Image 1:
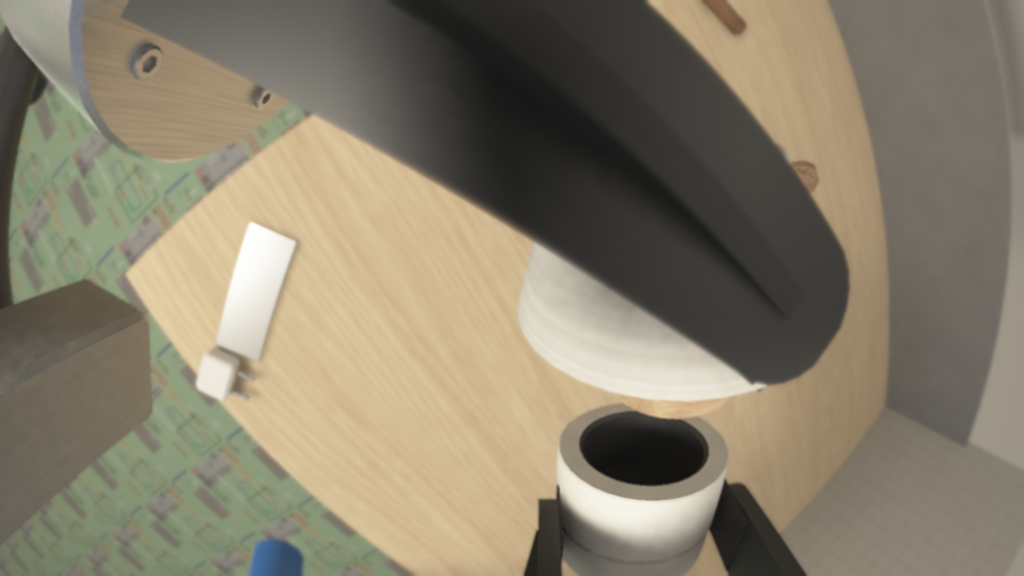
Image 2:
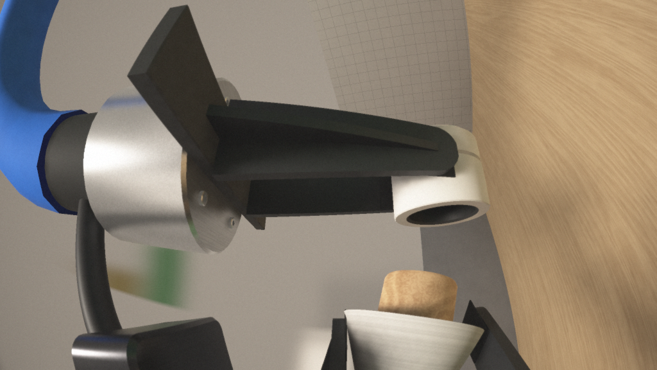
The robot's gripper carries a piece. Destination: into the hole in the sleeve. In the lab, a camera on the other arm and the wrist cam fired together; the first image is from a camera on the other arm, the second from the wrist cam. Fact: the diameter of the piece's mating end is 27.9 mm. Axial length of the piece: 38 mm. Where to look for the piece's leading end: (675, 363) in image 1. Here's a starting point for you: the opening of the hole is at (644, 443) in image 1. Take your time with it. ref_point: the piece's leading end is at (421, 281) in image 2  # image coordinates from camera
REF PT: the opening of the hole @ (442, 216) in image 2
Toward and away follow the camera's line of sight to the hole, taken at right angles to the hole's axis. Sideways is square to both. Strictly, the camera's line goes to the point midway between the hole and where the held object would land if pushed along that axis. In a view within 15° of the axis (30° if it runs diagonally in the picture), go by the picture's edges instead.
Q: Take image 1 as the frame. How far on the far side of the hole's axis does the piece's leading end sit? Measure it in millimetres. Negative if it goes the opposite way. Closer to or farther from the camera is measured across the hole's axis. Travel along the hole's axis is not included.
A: -10
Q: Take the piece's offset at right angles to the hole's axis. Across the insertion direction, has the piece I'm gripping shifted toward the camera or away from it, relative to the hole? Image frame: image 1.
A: It has shifted toward the camera.
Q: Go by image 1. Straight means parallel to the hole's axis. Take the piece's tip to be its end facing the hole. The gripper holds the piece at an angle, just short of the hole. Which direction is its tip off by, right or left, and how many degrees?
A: Right, 4.0 degrees
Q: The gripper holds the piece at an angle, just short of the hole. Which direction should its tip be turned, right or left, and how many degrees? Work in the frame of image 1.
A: Left, 4.0 degrees
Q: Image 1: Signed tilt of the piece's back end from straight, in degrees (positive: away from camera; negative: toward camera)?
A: -17.9°
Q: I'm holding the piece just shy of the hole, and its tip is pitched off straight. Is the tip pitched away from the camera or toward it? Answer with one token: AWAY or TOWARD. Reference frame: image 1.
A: AWAY
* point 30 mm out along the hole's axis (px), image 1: (658, 319)
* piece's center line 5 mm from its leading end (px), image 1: (675, 341)
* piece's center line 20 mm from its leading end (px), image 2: (411, 333)
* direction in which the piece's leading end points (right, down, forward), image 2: [0.26, -0.82, 0.50]
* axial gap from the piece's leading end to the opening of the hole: 25 mm
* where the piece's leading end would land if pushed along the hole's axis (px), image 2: (417, 216)
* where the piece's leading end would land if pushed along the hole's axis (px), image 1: (658, 473)
